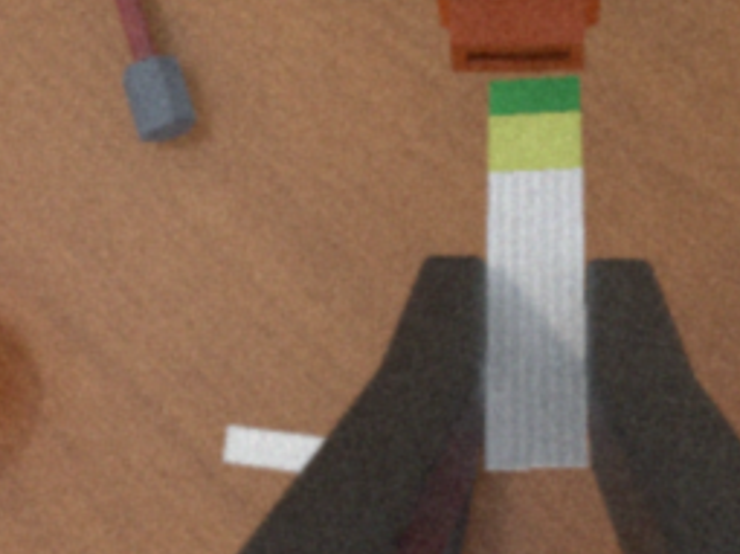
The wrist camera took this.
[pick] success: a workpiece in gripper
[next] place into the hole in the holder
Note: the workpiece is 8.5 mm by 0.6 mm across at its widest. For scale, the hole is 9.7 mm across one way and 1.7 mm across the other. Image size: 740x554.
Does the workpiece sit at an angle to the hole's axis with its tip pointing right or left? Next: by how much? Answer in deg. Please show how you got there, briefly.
Tip at (534, 79)
30 mm back along its center line: (535, 374)
If it were straight, that would be at (531, 374)
The difference has a component of 3.9 px right
At about 11.62 px/mm, that's 3.9 / 11.62 = 0.3 mm
Its rear end leans asin(0.3 / 30) = 1° that way, so its tip points left
Final answer: left, 1°
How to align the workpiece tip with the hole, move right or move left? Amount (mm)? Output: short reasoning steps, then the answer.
Tip at (534, 79), hole at (517, 58)
Gap along the axis ≈ 2.4 mm
Pushed straight in, it lands at (534, 58)
Its miss has a component of 17.3 px right
Scale that way ≈ 10.48 px/mm
Offset = 17.3 / 10.48 = 1.7 mm
Final answer: left, 1.7 mm
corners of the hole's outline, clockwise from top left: (466, 54), (568, 52), (568, 62), (467, 63)
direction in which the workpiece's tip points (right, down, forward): [0.05, -0.87, 0.49]
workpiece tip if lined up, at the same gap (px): (517, 79)
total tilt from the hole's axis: 1°
